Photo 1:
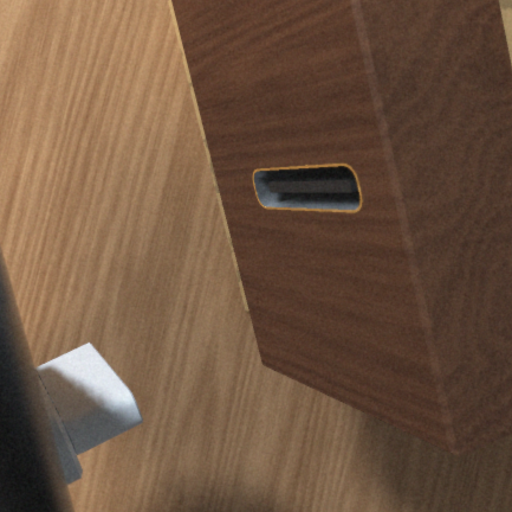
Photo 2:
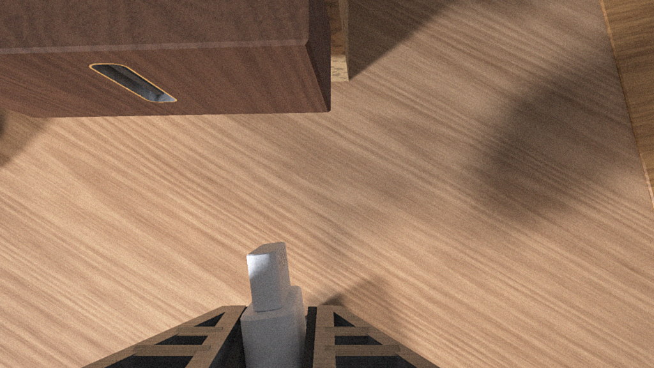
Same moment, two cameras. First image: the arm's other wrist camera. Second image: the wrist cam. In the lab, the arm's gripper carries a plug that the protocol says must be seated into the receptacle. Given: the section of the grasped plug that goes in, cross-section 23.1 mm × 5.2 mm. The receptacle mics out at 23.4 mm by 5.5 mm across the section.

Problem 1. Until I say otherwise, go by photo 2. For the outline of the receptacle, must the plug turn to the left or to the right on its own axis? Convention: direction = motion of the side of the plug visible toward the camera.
Left

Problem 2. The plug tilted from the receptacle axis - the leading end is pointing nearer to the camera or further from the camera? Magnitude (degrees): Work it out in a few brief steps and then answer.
If it were straight, the plug would be seen about 92° from end-on
It's seen about 94° from end-on
Its tail end leans 94 - 92 = 2° further from the camera, so its leading end points nearer to the camera
So: Nearer, 2°

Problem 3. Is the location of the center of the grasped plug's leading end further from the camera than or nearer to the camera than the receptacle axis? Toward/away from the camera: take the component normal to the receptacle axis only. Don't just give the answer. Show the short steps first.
Photo 2: leading end at (267, 247), receptacle at (138, 85)
Photo 1: leading end at (114, 378), receptacle at (300, 188)
Let g be the gap along the axis, d the offset away from photo 2's camera, and s the offset to the right in photo 2
s ≈ 23.7 mm
In photo 2 it looks 28.5 mm out along the axis: 0.97 g + 0.26 d - 0.03 s = 28.5
In photo 1 it looks 18.1 mm across the axis (down is positive): -0.47 d + 0.88 s = 18.1
Solving: g = 28.5 mm, d = 5.9 mm
So: Further

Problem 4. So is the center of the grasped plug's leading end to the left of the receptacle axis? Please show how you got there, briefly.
Leading end at (267, 247), receptacle at (138, 85)
Gap along the axis ≈ 28.8 mm
Pushed straight in, it lands at (269, 101)
Its miss has a component of 130.7 px to the right
Scale that way ≈ 5.5 px/mm
Offset = 130.7 / 5.5 = 23.8 mm
So: No

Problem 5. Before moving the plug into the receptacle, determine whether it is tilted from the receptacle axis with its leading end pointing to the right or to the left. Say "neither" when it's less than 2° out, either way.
Left

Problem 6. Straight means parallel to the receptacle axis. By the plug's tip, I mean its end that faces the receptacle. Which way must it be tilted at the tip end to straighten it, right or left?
right
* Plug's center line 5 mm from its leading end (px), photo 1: (83, 393)
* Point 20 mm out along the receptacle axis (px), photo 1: (167, 231)
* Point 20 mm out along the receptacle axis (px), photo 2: (134, 199)
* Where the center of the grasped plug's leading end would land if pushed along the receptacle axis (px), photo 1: (282, 316)
